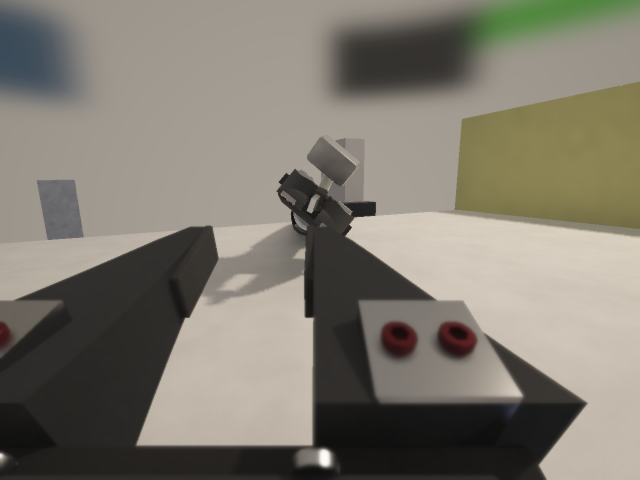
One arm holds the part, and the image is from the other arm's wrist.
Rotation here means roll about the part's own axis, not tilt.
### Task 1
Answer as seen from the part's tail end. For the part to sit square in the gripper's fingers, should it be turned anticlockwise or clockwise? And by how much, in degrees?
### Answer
anticlockwise, 16.1°
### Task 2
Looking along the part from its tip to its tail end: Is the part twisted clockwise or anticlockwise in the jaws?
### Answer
anticlockwise
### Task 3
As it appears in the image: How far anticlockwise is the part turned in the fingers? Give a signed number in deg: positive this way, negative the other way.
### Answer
16.1
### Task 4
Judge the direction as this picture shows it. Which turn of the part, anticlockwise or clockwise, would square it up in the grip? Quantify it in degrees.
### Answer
clockwise, 16.1°
